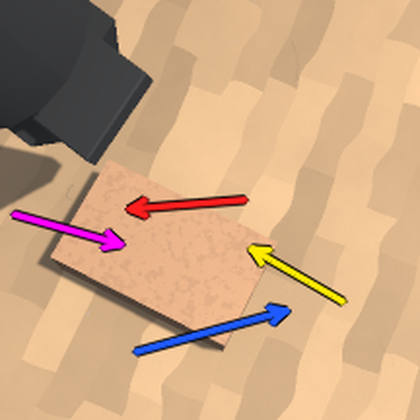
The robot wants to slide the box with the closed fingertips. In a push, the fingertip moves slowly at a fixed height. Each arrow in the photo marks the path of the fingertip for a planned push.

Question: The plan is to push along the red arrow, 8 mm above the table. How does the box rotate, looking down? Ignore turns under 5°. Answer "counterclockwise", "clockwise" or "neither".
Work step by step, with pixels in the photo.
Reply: The push goes from (244, 199) to (129, 209).
In the photo, it goes mostly left.
The center of mass is at (165, 255).
The push's line passes above the center of mass.
Pushing left, above the center of mass, turns it counterclockwise.
Answer: counterclockwise
